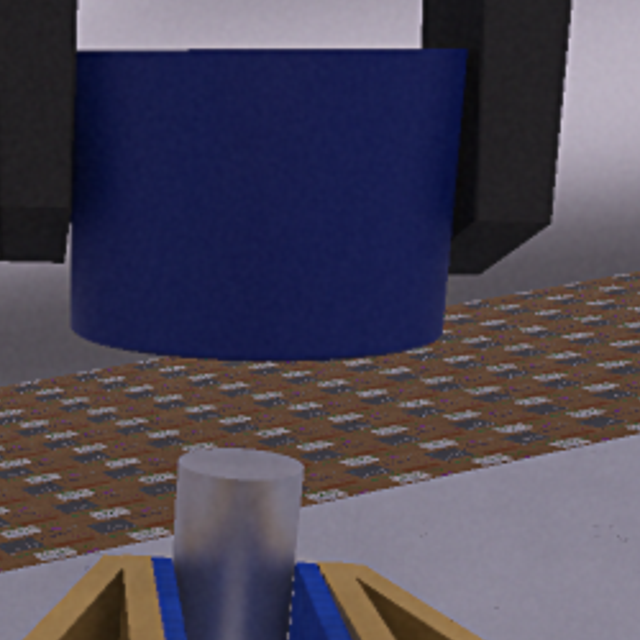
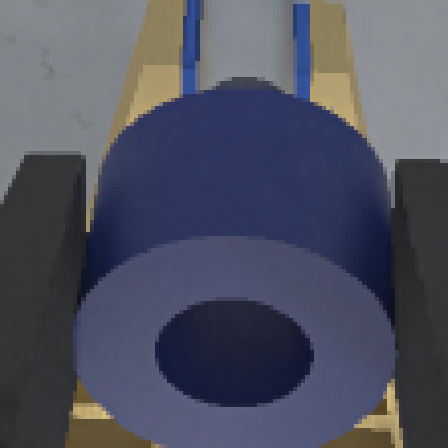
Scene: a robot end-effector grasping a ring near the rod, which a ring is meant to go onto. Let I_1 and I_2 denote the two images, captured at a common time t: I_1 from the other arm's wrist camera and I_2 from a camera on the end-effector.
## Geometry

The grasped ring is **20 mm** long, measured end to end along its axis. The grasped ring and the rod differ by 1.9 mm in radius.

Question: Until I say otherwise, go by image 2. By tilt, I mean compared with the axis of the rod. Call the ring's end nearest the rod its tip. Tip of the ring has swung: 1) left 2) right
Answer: 2
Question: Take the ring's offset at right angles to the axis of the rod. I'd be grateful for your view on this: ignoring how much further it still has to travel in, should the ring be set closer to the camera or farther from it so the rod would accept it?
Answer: closer
